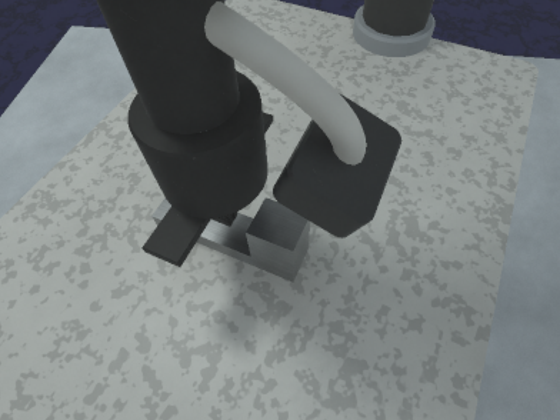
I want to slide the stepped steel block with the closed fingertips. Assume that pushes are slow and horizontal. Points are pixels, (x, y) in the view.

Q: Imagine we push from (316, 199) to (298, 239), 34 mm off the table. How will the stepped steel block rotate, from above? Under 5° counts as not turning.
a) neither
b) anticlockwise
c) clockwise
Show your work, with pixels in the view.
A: In the view, it goes mostly down.
The center of mass is at (247, 233). Projected to the push's height, it's at (245, 223).
The push's line passes right of the center of mass.
Pushing down, right of the center of mass, turns it clockwise.
Answer: c
